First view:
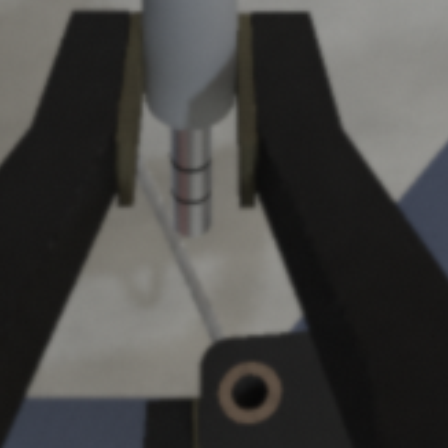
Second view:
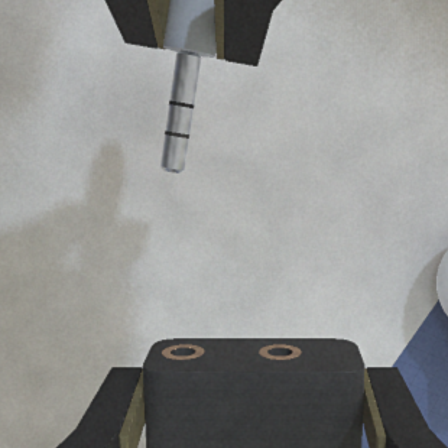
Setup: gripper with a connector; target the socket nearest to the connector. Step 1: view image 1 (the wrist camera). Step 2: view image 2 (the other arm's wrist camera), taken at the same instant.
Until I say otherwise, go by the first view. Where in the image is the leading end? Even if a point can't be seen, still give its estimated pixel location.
(191, 224)
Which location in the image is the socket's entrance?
(249, 392)
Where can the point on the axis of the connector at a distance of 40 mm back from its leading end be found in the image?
(189, 46)
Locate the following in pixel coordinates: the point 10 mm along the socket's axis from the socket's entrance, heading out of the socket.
(241, 364)
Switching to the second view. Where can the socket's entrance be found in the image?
(183, 352)
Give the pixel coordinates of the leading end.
(171, 171)
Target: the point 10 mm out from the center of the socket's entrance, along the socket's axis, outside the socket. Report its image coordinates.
(182, 316)
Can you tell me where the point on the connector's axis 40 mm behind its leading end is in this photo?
(195, 10)
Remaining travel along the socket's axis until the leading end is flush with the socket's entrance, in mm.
47.4 mm
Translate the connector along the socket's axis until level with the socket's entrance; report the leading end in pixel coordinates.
(176, 347)
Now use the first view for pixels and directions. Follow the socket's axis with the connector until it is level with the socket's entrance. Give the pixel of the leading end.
(237, 372)
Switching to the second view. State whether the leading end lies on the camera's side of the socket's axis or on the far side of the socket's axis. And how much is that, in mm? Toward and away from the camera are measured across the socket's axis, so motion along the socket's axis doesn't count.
far side, 4.1 mm
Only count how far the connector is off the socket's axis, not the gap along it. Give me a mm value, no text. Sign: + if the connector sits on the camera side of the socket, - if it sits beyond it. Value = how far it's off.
-4.1
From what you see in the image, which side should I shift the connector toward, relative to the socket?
The right
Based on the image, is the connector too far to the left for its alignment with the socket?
Yes
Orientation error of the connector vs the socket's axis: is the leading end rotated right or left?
left
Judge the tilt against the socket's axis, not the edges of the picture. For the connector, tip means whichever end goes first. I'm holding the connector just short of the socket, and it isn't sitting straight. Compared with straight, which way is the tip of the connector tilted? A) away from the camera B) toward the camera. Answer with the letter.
B
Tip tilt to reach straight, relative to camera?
1.7° away from the camera.
